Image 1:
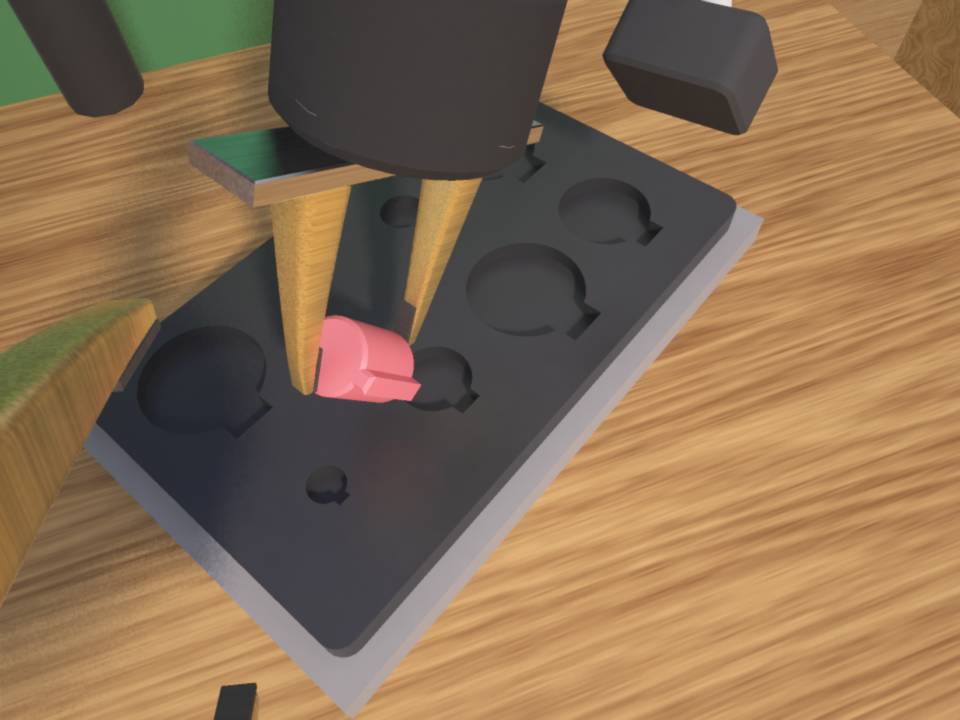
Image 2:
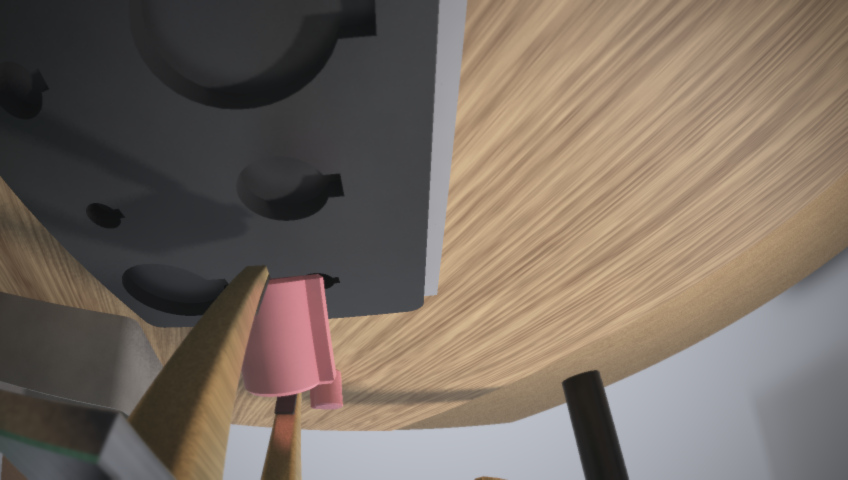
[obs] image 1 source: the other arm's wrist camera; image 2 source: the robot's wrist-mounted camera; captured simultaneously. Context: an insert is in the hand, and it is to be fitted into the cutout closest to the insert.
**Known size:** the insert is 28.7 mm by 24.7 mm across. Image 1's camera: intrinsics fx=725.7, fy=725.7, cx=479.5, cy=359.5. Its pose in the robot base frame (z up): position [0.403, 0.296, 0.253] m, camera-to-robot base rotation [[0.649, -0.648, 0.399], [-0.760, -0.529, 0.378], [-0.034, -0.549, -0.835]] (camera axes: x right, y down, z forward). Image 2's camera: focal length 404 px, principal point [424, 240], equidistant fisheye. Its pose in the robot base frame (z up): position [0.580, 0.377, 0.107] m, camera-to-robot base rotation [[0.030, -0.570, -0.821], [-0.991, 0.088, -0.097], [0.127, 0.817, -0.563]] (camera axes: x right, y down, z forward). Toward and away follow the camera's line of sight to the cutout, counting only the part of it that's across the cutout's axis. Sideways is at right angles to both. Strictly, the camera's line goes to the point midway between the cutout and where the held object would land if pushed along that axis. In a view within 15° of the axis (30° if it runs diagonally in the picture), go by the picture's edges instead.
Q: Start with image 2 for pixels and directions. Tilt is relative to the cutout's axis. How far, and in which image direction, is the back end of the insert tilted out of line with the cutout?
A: 11.4° to the right

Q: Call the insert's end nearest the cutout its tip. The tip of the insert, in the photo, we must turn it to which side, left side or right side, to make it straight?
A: right

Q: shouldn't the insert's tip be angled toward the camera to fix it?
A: no

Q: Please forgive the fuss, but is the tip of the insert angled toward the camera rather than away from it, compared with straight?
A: Yes

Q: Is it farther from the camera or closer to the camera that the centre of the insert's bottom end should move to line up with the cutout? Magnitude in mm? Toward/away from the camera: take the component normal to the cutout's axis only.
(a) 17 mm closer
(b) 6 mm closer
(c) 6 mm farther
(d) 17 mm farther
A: a

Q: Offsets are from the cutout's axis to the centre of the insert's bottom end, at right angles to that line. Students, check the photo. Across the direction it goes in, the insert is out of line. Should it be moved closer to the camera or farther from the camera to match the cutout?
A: Closer

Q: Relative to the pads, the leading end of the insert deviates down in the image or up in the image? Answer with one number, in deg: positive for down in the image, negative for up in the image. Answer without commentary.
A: -57.9
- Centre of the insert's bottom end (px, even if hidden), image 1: [382, 366]
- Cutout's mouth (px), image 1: [434, 377]
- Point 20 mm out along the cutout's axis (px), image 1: [429, 347]
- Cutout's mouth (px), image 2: [282, 191]
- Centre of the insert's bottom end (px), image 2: [268, 279]
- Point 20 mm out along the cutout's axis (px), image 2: [276, 247]
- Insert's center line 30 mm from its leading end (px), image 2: [282, 376]
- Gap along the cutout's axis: 20 mm
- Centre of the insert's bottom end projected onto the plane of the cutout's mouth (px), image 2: [273, 225]
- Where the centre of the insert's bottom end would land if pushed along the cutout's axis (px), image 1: [390, 396]
